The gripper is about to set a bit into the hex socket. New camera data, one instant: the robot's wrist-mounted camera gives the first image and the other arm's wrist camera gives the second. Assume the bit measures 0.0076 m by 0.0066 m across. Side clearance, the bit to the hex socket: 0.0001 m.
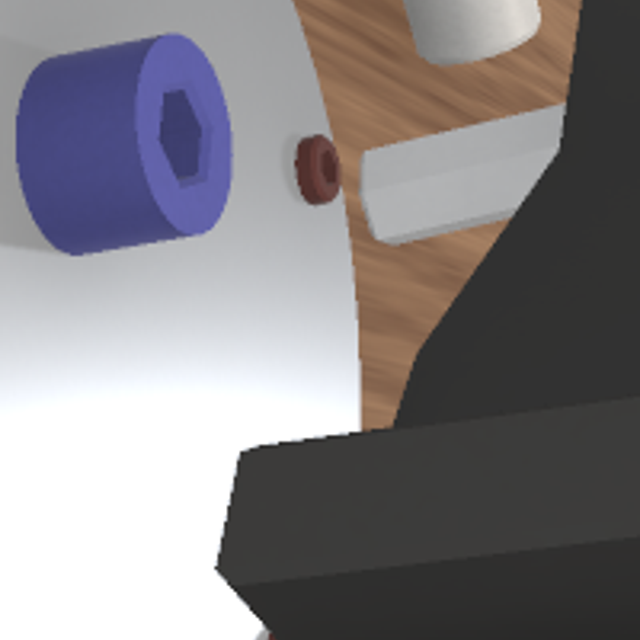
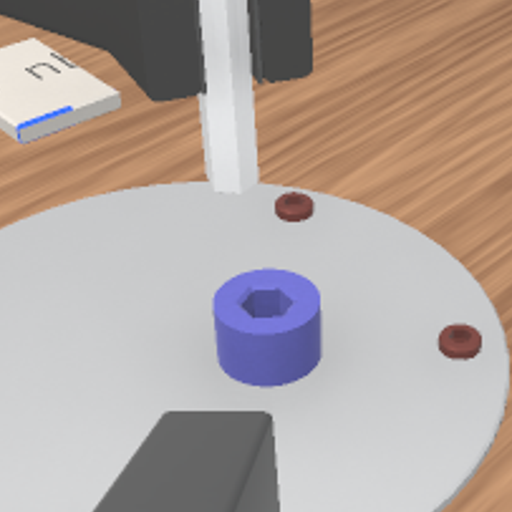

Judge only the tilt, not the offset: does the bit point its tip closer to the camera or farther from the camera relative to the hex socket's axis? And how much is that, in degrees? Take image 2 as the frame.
farther, 6 deg
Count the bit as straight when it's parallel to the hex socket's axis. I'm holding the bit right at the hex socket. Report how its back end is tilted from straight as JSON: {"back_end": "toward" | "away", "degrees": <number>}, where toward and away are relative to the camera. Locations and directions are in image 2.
{"back_end": "toward", "degrees": 6}
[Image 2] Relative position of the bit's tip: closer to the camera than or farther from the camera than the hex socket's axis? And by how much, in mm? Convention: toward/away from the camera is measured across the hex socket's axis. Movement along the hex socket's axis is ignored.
farther, 8 mm
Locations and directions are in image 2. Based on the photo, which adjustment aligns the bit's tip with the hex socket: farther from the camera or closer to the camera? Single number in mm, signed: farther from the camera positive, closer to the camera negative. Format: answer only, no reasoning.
-8
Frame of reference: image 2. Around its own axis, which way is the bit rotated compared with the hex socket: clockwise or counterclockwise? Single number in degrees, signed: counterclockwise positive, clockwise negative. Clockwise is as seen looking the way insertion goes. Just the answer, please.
-14
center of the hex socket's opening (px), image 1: (186, 133)
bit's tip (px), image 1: (373, 199)
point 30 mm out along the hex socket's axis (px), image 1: (549, 66)
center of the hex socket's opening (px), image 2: (267, 300)
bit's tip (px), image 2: (232, 180)
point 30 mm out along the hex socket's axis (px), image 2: (256, 125)
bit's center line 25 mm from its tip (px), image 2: (220, 32)
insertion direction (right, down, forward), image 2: [-0.07, 0.79, 0.61]
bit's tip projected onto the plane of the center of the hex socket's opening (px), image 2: (239, 271)
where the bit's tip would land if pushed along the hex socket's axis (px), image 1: (172, 234)
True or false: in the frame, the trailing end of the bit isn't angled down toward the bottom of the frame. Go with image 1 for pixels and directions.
True
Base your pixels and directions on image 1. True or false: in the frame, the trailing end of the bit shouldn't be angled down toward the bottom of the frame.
False
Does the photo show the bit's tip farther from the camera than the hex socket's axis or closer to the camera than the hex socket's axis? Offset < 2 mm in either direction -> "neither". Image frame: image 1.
closer
